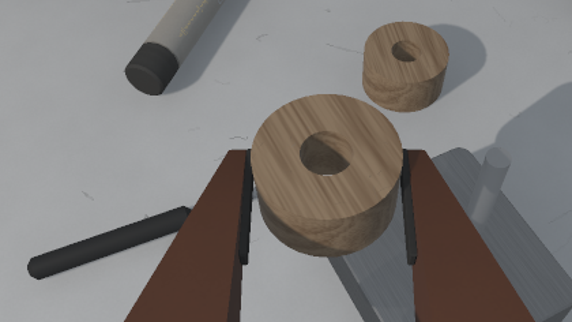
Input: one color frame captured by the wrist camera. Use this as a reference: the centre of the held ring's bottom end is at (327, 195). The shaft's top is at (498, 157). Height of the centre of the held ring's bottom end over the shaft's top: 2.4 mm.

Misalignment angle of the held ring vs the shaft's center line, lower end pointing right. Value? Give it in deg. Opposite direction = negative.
1
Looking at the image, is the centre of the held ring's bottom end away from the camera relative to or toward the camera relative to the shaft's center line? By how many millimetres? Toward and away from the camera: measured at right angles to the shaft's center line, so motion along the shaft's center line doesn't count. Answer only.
22 mm toward
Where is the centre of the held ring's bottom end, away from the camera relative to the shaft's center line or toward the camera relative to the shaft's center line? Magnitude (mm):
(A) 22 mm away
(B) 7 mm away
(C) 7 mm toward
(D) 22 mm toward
D
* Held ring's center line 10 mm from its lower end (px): (326, 171)
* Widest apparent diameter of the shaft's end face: 26 px
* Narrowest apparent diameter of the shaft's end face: 20 px
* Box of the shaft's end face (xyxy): [485, 147, 511, 168]
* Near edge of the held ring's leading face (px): (310, 256)
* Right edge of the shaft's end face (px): (511, 160)
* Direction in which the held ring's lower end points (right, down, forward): [0.02, 0.55, 0.83]
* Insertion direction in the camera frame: [0.01, 0.57, 0.82]
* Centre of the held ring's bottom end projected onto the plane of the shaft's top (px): (327, 200)
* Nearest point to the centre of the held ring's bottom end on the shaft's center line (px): (500, 151)
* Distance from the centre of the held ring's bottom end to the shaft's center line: 44 mm
